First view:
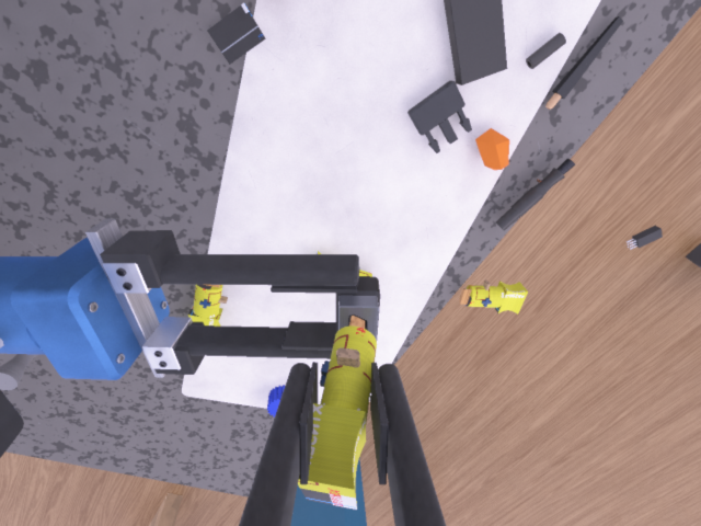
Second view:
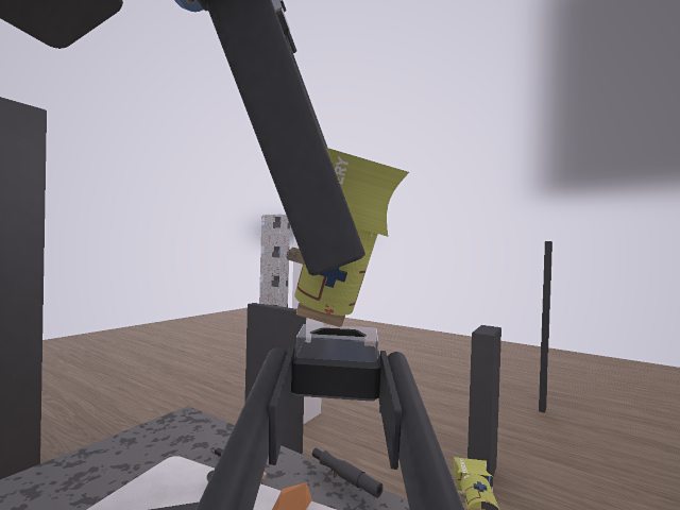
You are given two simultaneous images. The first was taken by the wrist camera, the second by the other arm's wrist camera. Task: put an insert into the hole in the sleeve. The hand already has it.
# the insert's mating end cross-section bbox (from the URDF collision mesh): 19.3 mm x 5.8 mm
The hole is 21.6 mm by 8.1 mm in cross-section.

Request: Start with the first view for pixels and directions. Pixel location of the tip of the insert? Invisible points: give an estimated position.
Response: [358, 328]

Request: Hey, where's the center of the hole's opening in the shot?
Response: [357, 333]

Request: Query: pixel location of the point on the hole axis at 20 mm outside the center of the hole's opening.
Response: [358, 365]

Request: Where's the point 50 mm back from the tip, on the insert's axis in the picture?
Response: [337, 445]

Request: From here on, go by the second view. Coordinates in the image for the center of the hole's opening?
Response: [338, 331]

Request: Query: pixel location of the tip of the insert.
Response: [319, 318]

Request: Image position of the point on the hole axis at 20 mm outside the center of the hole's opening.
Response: [340, 283]

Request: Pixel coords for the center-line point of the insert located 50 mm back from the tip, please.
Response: [354, 200]

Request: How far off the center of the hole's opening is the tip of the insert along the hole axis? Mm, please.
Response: 5.3 mm

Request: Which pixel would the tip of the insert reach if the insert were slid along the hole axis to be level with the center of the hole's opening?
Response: [318, 330]

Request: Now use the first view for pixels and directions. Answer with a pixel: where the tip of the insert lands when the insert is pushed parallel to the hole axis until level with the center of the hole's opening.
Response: [358, 320]

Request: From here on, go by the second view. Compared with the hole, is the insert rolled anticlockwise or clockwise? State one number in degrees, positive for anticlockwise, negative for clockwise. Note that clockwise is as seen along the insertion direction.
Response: +2.0

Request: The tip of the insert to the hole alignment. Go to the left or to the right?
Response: right

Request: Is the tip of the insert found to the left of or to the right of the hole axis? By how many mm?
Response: left, 8.0 mm

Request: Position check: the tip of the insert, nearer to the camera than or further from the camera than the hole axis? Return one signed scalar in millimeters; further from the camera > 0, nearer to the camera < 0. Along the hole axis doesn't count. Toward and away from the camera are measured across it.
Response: +0.7

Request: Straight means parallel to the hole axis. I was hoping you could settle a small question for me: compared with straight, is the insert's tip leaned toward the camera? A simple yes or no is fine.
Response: No

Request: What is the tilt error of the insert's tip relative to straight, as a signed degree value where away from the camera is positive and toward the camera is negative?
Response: +11.2°
